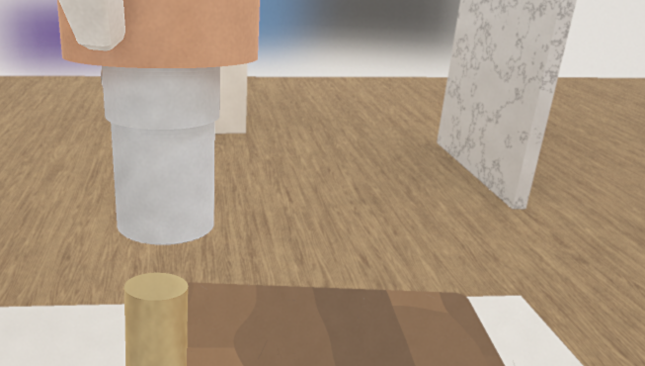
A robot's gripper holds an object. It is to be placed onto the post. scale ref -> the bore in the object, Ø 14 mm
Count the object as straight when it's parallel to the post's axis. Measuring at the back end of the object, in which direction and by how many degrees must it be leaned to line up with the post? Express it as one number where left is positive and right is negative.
-2°
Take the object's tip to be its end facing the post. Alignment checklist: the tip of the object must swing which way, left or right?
left
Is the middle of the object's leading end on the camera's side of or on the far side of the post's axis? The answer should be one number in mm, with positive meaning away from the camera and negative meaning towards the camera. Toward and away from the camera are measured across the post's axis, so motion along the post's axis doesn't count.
-2.7
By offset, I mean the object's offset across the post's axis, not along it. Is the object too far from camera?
No
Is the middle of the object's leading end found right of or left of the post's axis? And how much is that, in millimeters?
2.0 mm right
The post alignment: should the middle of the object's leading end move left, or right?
left
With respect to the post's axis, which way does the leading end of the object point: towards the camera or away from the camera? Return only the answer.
away
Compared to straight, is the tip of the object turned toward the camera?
No
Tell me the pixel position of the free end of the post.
(156, 285)
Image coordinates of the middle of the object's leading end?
(166, 224)
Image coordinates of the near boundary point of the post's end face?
(156, 300)
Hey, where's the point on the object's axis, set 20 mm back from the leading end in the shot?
(163, 127)
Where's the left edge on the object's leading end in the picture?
(117, 225)
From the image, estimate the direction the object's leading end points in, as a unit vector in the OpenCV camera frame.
[-0.02, 0.92, 0.39]
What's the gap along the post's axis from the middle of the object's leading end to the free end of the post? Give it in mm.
14.8 mm
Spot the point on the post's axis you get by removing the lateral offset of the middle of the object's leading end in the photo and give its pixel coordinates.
(156, 220)
